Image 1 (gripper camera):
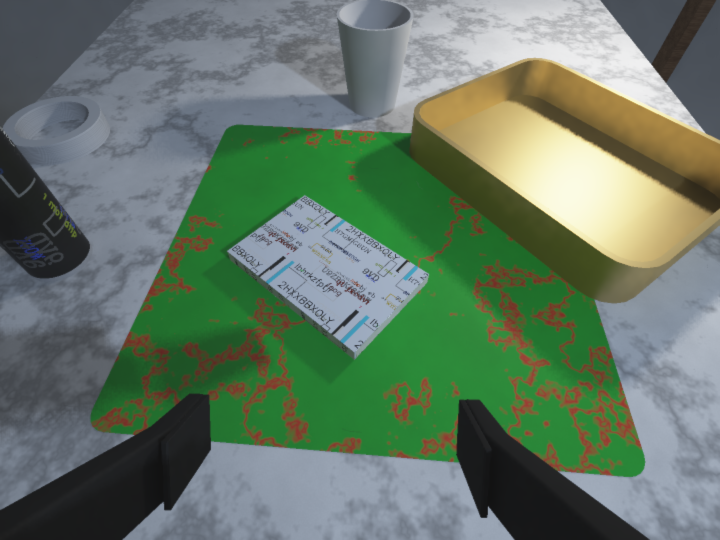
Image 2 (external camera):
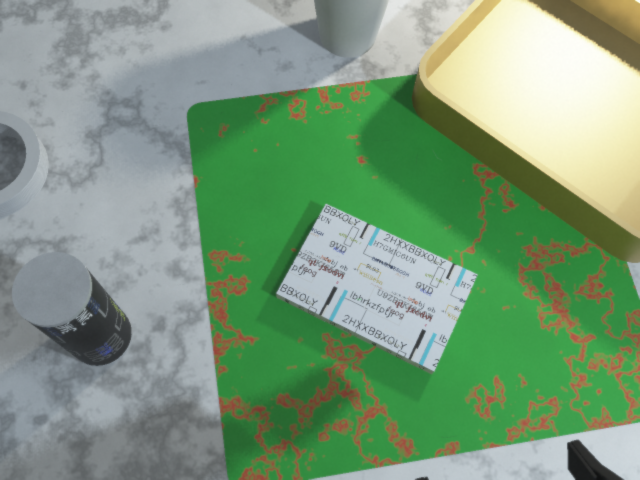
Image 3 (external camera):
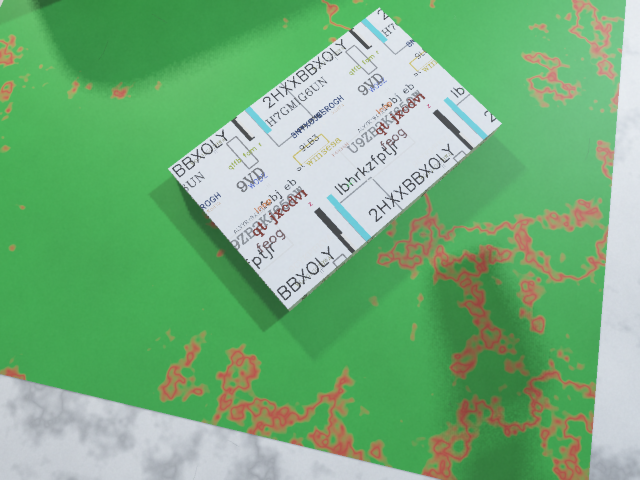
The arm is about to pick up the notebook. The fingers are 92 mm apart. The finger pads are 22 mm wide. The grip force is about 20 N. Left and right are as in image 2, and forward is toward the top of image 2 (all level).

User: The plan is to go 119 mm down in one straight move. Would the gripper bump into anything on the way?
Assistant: No
